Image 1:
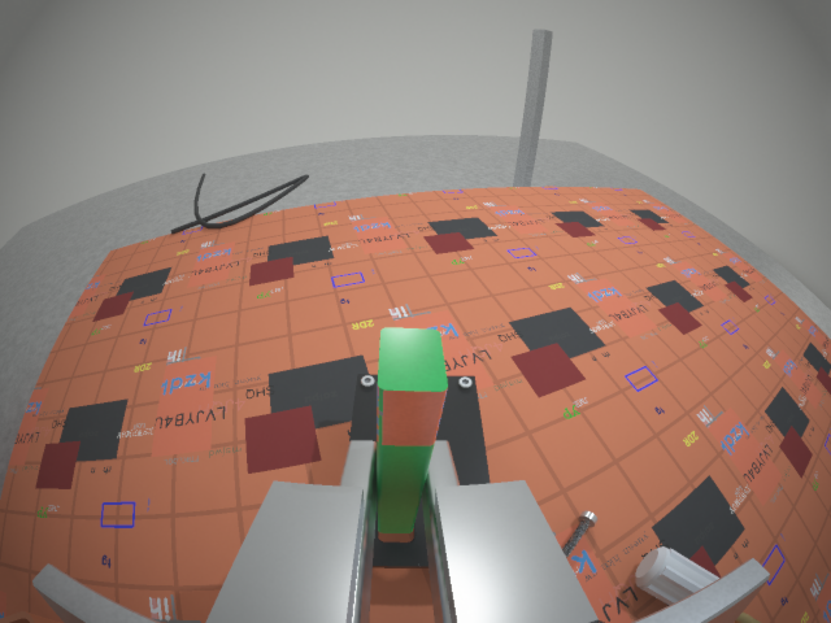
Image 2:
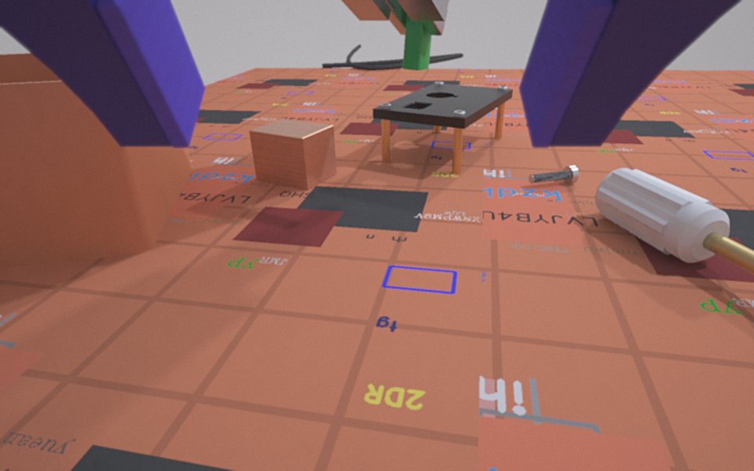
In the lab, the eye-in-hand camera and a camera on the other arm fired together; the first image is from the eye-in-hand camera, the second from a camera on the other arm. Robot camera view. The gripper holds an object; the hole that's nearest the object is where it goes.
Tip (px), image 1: (395, 512)
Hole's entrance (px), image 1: (396, 520)
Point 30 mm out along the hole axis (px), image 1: (394, 494)
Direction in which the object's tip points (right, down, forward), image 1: [-0.08, 0.80, 0.59]
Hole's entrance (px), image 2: (417, 105)
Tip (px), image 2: (415, 68)
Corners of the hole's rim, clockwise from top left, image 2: (401, 107), (414, 101), (433, 103), (421, 109)
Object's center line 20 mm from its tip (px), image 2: (418, 30)
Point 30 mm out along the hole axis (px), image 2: (418, 51)
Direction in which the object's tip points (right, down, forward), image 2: [-0.05, 0.90, 0.43]
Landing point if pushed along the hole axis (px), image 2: (415, 106)
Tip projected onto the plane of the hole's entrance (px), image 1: (395, 528)

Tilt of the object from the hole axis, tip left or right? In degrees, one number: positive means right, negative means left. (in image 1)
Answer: -3.1

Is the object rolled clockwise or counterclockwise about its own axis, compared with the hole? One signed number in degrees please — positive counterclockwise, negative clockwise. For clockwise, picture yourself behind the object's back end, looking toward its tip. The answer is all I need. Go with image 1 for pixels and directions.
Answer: +1.4

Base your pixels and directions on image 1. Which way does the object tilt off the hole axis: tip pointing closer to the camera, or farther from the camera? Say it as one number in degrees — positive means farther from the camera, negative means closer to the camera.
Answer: -3.7

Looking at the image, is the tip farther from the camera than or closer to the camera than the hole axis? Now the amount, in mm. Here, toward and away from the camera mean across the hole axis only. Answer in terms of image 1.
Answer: Closer, 3 mm

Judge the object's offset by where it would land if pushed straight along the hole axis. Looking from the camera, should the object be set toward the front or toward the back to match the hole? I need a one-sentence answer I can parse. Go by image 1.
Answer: It should be set toward the back.

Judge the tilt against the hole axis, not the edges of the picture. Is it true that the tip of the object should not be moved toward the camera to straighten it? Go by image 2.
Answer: Yes

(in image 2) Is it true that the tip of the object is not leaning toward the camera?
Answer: No

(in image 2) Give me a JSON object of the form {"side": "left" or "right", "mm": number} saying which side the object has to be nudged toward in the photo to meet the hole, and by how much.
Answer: {"side": "right", "mm": 1}

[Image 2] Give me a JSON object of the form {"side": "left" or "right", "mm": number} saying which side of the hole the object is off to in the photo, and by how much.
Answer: {"side": "left", "mm": 1}
